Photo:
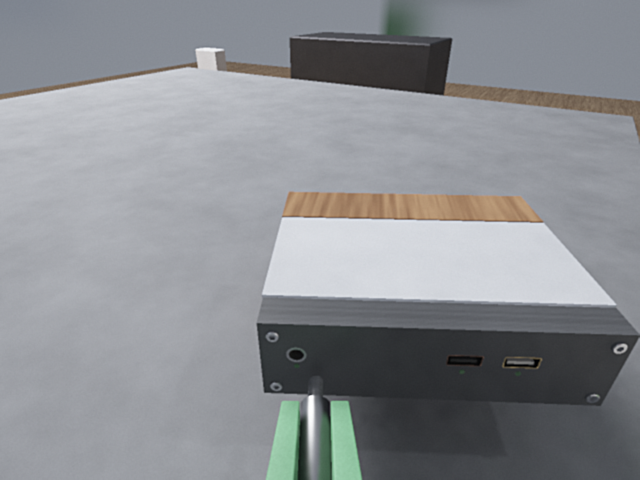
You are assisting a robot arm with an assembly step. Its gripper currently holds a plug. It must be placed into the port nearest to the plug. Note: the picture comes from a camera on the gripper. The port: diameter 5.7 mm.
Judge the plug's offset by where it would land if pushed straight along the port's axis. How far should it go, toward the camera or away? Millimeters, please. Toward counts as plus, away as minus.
+9.5 mm
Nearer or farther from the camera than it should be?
farther
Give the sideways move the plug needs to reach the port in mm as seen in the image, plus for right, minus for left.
-8.1 mm
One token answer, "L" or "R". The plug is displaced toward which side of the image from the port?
R
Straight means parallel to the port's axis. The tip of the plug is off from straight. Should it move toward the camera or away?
away
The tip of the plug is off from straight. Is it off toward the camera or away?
toward
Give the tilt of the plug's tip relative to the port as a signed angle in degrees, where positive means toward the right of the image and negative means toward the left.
-3°
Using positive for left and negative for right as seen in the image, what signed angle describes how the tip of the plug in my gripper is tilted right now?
3°
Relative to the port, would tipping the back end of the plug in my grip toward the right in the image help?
No
